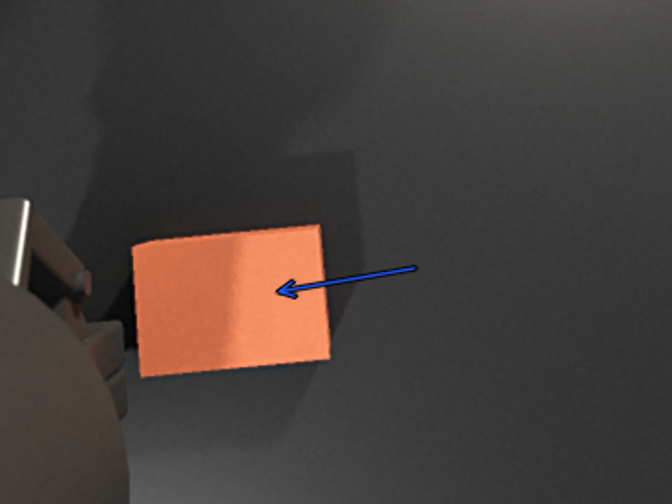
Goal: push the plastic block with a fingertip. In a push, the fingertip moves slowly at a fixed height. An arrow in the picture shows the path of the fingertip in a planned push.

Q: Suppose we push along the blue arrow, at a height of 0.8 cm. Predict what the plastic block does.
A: It slides along with almost no turn.
